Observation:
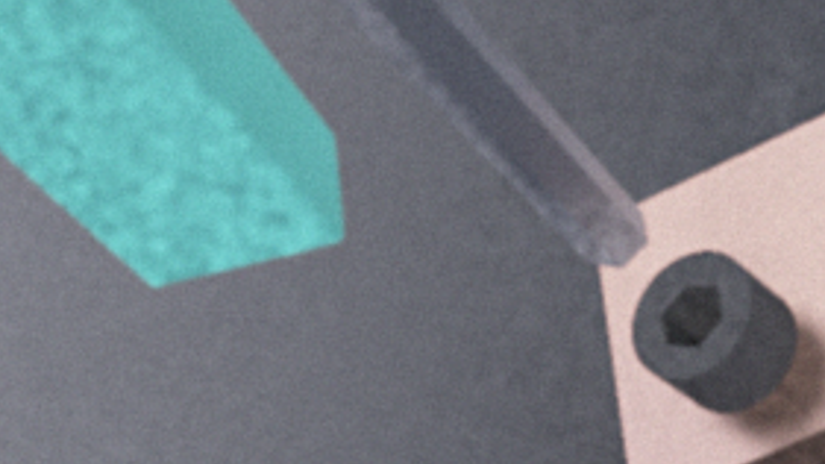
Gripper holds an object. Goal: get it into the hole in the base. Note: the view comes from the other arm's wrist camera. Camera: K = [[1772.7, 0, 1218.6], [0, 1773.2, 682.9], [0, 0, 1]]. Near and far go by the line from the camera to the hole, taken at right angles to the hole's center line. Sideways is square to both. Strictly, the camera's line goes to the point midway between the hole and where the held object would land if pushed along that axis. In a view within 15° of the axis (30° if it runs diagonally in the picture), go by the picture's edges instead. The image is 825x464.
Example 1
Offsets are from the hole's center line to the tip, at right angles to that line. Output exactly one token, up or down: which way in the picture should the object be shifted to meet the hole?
down

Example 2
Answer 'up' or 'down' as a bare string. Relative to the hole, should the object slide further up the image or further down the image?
down

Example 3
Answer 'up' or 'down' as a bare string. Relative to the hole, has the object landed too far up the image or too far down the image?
up

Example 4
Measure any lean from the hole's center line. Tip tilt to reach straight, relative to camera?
8° toward the camera.

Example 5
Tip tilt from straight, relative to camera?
8° away from the camera.

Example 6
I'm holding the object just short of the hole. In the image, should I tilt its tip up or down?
Up
